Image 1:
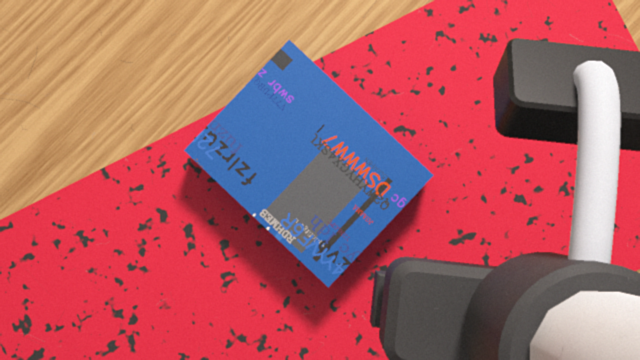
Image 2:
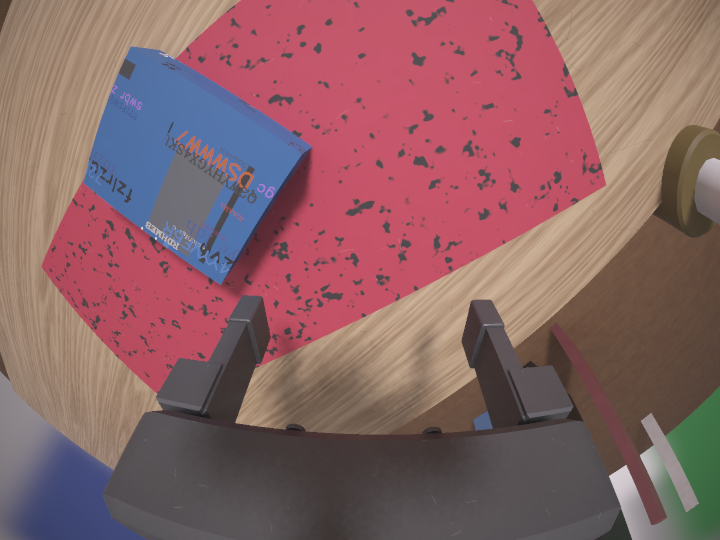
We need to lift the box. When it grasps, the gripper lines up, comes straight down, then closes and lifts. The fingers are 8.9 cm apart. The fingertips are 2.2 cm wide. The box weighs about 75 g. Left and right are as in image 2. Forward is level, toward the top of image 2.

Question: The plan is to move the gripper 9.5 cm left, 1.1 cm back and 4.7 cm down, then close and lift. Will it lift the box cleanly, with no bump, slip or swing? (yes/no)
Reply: no
